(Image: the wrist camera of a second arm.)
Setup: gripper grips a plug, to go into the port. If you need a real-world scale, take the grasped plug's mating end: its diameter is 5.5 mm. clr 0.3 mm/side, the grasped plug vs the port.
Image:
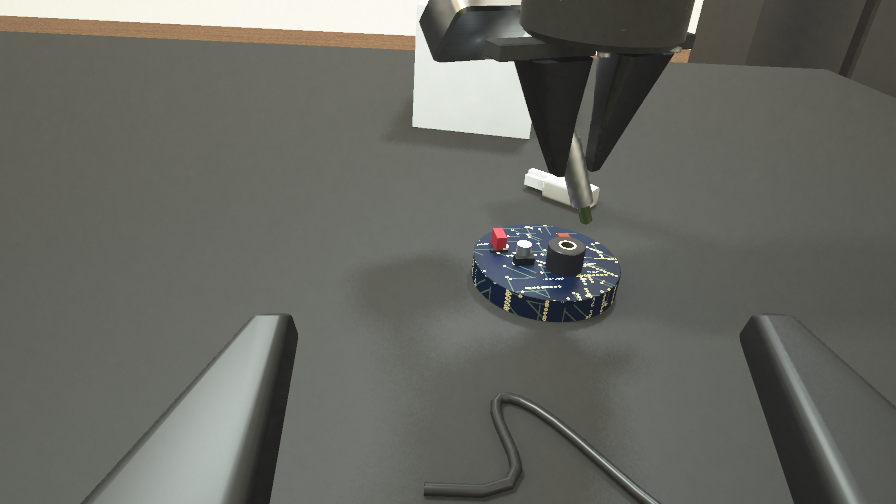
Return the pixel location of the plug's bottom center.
[586, 221]
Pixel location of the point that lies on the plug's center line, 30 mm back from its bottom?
[573, 164]
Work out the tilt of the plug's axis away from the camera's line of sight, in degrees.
56°
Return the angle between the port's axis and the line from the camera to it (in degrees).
62°
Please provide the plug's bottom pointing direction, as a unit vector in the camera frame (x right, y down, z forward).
[0.30, 0.78, 0.55]
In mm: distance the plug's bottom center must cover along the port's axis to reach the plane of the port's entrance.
12.6 mm
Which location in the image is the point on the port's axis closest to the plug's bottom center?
[572, 221]
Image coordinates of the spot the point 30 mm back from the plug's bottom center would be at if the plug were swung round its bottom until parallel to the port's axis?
[599, 159]
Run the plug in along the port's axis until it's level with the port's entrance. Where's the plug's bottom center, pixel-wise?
[581, 245]
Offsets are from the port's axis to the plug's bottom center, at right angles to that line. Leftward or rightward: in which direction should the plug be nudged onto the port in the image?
Leftward
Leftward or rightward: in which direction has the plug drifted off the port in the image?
Rightward
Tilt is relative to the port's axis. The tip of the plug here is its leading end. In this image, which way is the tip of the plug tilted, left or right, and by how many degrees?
Right, 19 degrees
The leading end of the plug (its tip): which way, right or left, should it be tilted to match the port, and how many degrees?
Left, 19°
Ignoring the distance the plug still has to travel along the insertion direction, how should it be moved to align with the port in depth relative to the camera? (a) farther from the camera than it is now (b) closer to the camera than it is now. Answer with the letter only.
b
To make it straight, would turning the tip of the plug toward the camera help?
Yes
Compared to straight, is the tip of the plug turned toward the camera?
No
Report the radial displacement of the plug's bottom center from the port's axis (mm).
6.7 mm
